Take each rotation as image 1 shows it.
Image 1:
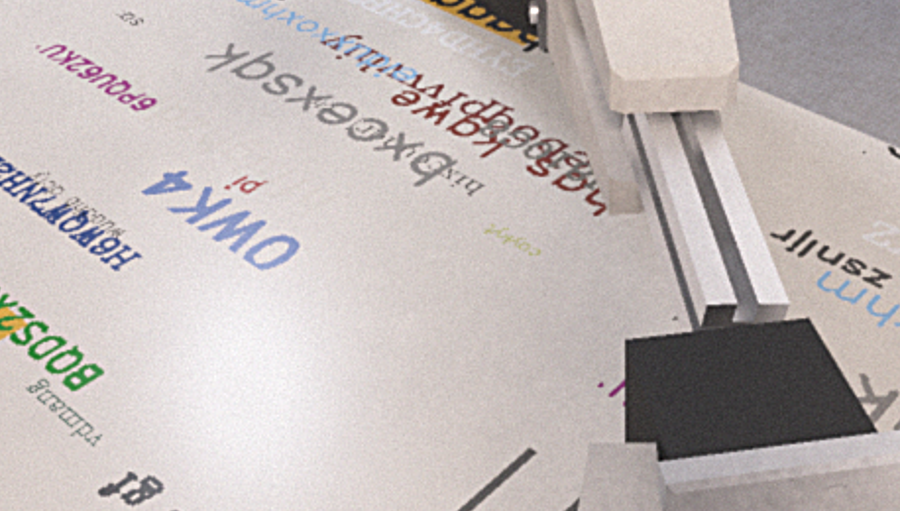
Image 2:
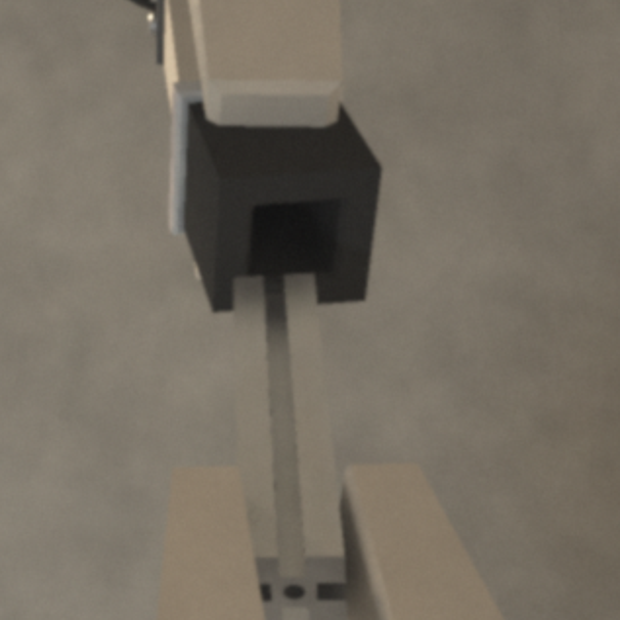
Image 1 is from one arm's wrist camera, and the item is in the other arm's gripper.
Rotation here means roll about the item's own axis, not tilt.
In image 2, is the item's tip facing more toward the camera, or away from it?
Away

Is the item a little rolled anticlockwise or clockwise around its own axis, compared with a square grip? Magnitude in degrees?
7 deg clockwise
